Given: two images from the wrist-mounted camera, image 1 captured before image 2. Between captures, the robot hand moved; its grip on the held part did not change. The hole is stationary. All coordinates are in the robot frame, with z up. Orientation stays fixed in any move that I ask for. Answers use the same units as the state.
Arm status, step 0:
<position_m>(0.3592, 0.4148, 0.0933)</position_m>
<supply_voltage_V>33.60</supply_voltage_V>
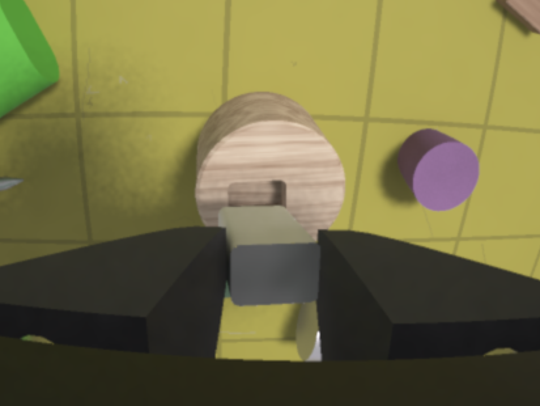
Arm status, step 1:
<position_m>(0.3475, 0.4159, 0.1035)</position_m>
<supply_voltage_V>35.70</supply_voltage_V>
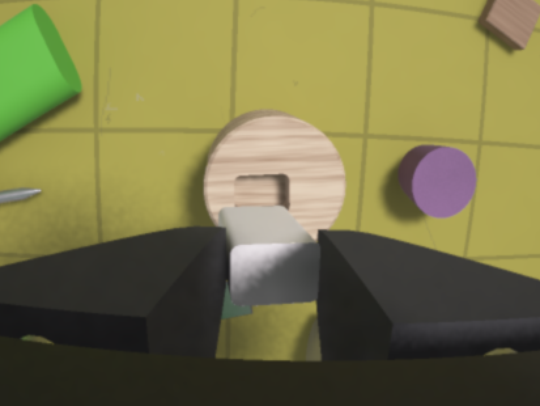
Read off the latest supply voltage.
35.70 V
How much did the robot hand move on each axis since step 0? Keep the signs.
(-0.0117, 0.0011, 0.0102)
